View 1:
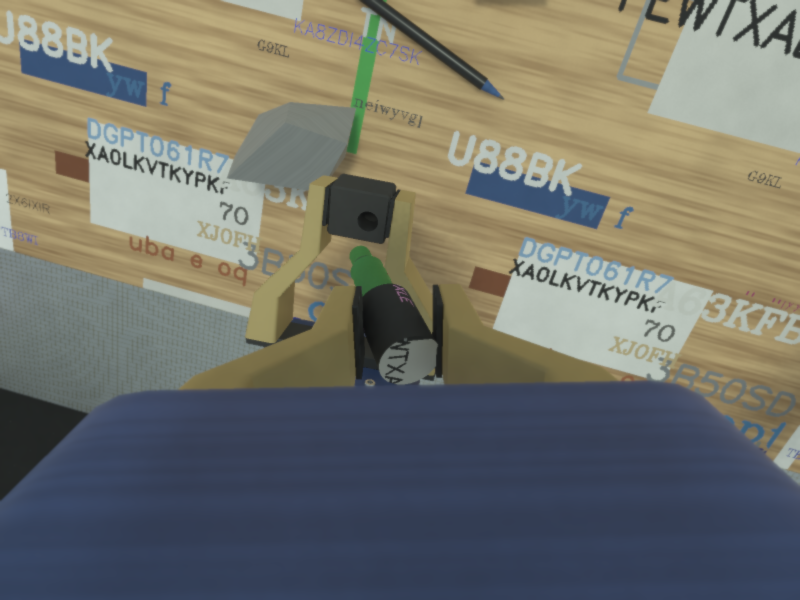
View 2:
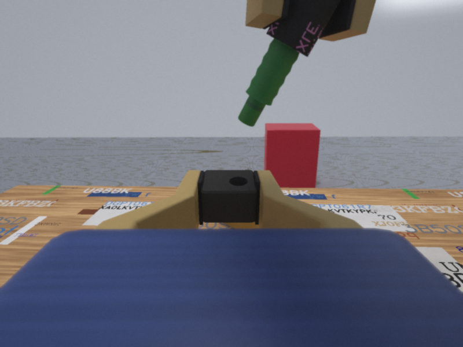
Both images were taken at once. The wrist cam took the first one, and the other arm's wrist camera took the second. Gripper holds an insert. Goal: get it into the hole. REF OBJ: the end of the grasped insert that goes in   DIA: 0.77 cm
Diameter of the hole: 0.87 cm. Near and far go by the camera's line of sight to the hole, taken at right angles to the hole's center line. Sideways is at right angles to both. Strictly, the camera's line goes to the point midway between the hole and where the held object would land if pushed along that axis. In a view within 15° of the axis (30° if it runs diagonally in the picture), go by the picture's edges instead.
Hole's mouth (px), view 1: (367, 221)
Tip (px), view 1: (359, 254)
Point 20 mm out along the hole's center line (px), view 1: (357, 241)
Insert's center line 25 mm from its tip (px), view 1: (377, 293)
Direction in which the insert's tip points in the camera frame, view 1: [-0.30, -0.57, 0.76]
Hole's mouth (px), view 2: (238, 181)
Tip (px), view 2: (245, 121)
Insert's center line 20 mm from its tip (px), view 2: (269, 77)
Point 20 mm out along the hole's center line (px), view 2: (239, 141)
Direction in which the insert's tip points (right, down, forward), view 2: [-0.44, 0.78, 0.45]
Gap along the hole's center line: 29.0 mm
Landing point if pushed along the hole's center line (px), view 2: (244, 181)
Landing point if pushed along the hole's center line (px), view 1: (374, 223)

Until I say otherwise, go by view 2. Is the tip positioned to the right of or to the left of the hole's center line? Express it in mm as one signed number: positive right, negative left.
2.8
